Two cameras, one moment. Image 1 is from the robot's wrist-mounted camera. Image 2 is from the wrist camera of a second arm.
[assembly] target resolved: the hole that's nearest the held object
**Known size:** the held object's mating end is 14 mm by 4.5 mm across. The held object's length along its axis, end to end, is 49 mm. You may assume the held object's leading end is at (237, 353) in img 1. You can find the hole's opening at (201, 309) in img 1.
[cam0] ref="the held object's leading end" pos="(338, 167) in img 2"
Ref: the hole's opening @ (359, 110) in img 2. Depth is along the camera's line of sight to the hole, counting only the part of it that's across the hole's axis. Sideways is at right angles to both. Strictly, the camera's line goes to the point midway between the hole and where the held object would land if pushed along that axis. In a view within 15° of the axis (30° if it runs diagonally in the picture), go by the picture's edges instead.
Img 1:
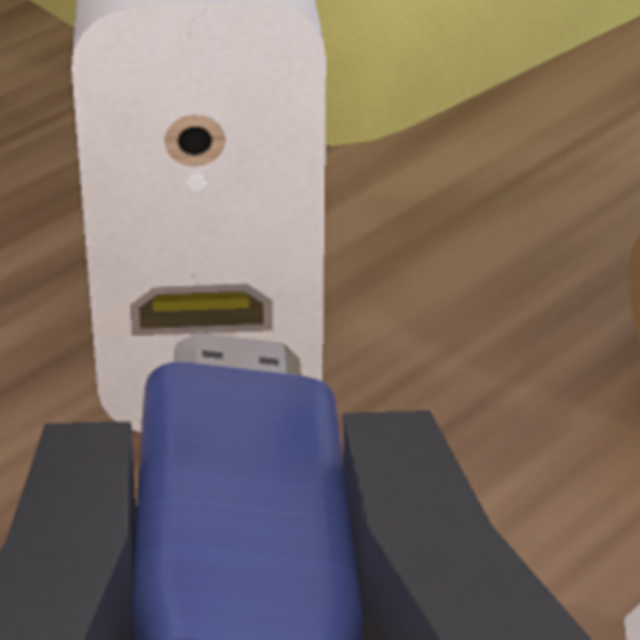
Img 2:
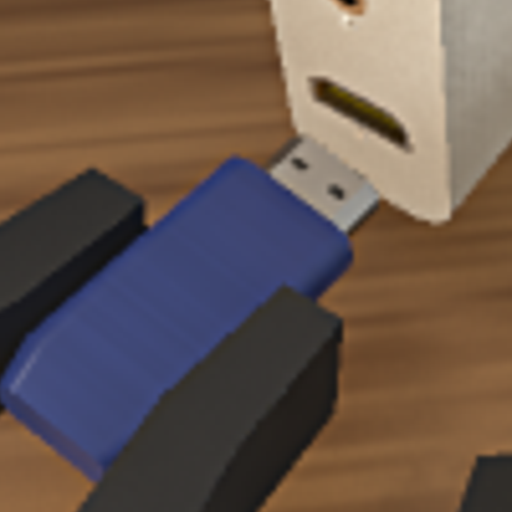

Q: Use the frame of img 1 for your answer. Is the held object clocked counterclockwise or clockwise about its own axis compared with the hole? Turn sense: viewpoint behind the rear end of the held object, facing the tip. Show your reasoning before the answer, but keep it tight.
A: Across its tip, its midline runs from (174, 345) to (299, 360)
Matched to the hole, that would run from (174, 354) to (300, 352)
So it's rolled about 9° clockwise
=> Clockwise
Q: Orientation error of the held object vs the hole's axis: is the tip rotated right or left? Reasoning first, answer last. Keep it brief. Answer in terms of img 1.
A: Tip at (237, 353)
30 mm back along its center line: (243, 531)
If it were straight, that would be at (253, 555)
The difference has a component of 8.9 px left
At about 10.5 px/mm, that's 8.9 / 10.5 = 0.8 mm
Its rear end leans asin(0.8 / 30) = 2° that way, so its tip points right
=> Right
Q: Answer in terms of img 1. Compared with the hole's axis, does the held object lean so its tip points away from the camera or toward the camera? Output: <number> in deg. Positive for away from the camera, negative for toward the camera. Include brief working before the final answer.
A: If it were straight, the held object would be seen about 40° from end-on
It's seen about 34° from end-on
Its rear end leans 40 - 34 = 6° toward the camera, so its tip points away from the camera
=> 6
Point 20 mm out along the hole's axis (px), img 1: (207, 426)
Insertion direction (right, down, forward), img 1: [0.01, -0.51, 0.86]
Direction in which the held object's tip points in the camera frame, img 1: [0.05, -0.42, 0.91]
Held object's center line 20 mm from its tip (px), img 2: (231, 268)
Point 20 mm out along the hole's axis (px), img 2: (263, 216)
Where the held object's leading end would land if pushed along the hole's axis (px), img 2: (381, 118)
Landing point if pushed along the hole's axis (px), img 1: (232, 301)
